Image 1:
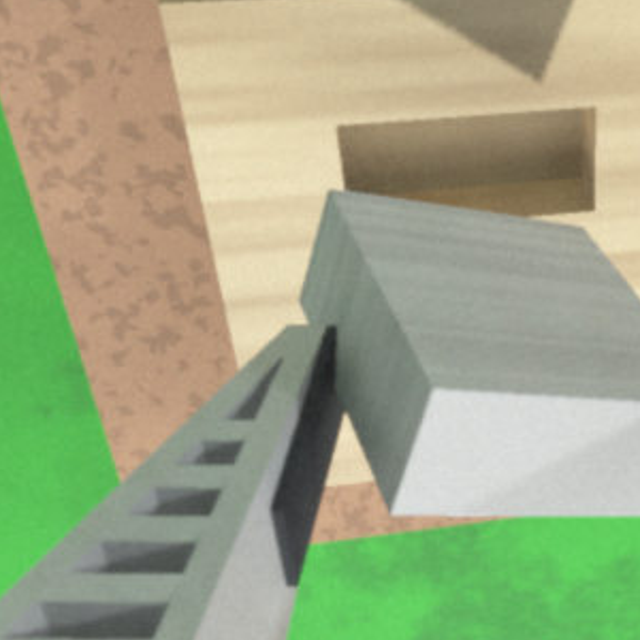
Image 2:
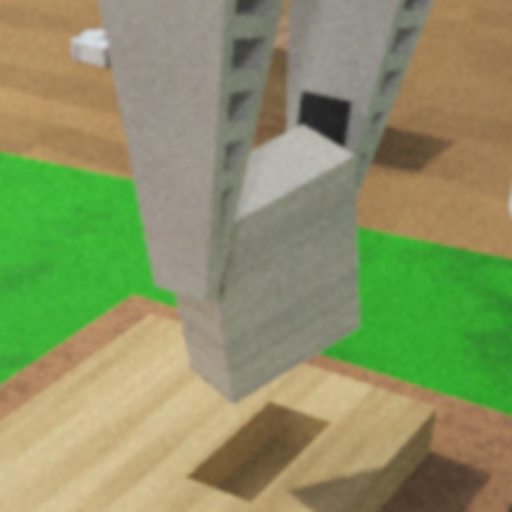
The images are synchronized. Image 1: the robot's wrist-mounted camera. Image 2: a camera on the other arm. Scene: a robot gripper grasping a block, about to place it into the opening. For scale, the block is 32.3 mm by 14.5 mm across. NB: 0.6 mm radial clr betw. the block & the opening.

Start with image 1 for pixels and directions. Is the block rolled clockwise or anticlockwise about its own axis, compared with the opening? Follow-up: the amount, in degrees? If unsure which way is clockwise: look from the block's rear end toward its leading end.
Clockwise, 21.1°

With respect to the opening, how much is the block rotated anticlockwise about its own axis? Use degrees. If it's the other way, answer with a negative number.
-21.1

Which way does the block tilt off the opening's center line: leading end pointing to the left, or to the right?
Left

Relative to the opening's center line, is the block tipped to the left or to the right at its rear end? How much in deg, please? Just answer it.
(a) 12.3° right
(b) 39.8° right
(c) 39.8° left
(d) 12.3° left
a

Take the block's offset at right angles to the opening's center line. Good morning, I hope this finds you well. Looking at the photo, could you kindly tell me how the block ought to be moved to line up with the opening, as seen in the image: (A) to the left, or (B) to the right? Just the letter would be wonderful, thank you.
B

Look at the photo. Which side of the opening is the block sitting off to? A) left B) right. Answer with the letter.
A

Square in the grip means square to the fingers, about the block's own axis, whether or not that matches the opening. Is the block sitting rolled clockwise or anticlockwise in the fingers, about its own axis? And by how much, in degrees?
Clockwise, 21.1°
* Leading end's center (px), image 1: (445, 261)
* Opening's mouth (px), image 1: (471, 170)
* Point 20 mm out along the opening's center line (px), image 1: (489, 249)
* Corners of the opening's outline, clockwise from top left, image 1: (335, 125), (596, 106), (595, 211), (349, 232)
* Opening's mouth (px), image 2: (261, 448)
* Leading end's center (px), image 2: (275, 348)
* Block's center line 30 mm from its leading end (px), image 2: (261, 219)
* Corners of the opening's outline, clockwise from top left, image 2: (185, 477), (269, 400), (331, 422), (251, 503)
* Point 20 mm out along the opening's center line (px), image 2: (262, 365)
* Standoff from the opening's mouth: 21.1 mm
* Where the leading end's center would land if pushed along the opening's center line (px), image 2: (272, 435)
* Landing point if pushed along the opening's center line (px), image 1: (430, 176)
